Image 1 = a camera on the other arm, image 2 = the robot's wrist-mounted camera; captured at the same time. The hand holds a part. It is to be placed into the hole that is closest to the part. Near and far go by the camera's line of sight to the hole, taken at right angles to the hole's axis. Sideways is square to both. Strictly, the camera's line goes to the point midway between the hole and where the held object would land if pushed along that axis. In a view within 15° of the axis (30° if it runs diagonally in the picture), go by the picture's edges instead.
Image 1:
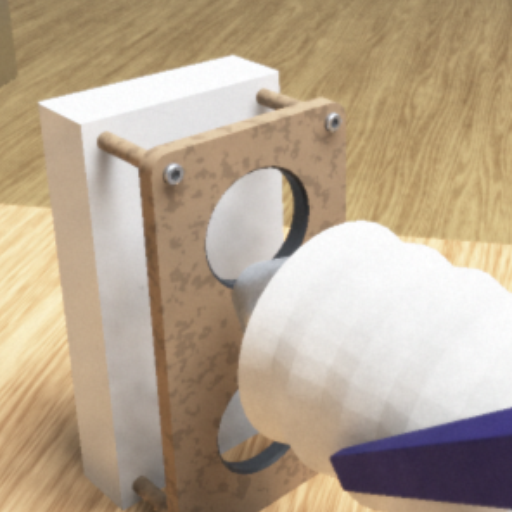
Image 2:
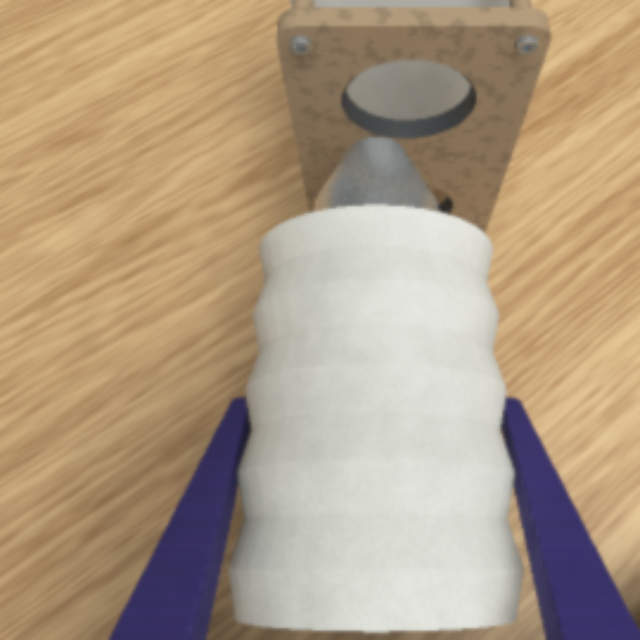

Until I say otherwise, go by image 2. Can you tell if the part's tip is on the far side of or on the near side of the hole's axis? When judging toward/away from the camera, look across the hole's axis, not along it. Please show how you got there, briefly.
Image 2: leading end at (375, 152), hole at (408, 102)
Image 1: leading end at (254, 288), hole at (259, 228)
Let g be the gap along the axis, d the offset away from image 2's camera, and s the offset to the right in image 2
s ≈ -8.7 mm
In image 2 it looks 12.8 mm out along the axis: 0.82 g + 0.57 d + 0.02 s = 12.8
In image 1 it looks 14.2 mm across the axis (down is positive): 0.76 d - 0.65 s = 14.2
Solving: g = 8.0 mm, d = 11.2 mm
Answer: far side
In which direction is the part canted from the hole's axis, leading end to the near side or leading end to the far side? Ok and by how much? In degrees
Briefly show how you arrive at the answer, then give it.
If it were straight, the part would be seen about 59° from end-on
It's seen about 59° from end-on
Its rear end leans 59 - 59 = 0°
Answer: 0°
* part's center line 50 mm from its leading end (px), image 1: (393, 367)
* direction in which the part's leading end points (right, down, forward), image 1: [-0.73, -0.27, 0.63]
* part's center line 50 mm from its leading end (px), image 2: (375, 340)
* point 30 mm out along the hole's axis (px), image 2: (411, 207)
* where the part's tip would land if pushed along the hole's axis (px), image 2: (375, 126)
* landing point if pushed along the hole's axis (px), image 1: (235, 277)
